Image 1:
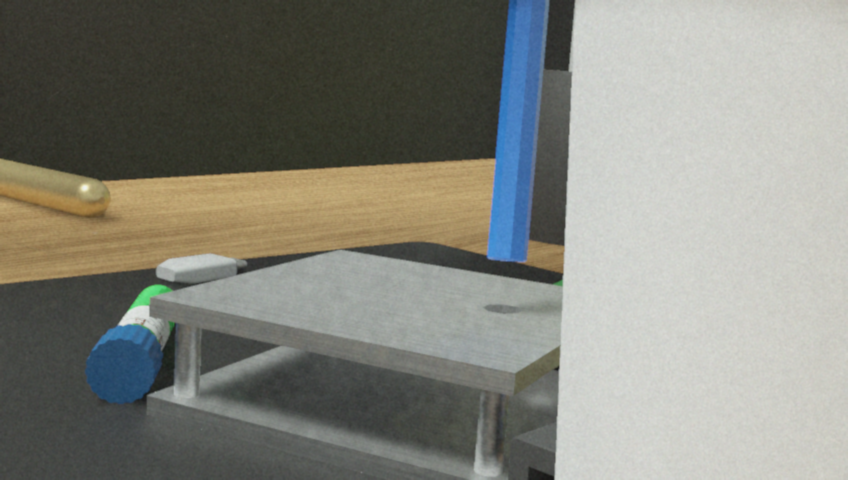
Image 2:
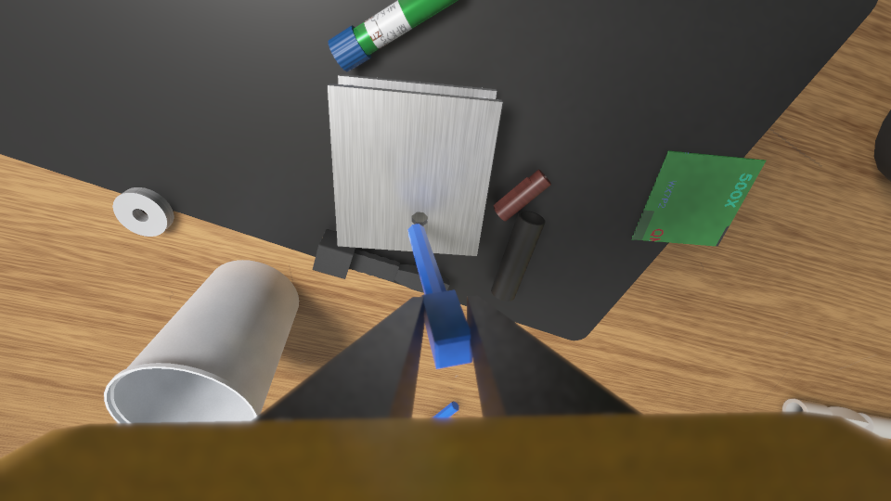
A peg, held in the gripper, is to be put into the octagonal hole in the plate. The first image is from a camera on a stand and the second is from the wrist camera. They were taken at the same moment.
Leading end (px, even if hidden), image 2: (416, 231)
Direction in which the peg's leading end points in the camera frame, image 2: [-0.20, -0.50, 0.84]
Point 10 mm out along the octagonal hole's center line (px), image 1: (506, 261)
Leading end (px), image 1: (506, 260)

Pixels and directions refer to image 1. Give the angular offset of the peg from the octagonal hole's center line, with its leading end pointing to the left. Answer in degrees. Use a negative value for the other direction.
0

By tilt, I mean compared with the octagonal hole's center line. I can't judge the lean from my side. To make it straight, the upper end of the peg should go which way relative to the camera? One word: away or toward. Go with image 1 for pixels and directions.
toward
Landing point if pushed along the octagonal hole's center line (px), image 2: (417, 220)
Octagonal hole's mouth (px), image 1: (502, 309)
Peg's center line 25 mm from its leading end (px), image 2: (424, 258)
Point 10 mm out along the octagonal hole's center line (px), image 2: (418, 229)
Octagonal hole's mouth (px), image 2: (419, 219)
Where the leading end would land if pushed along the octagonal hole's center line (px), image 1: (502, 310)

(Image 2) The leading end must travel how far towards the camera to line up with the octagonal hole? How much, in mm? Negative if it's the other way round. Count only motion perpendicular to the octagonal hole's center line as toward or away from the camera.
0.6
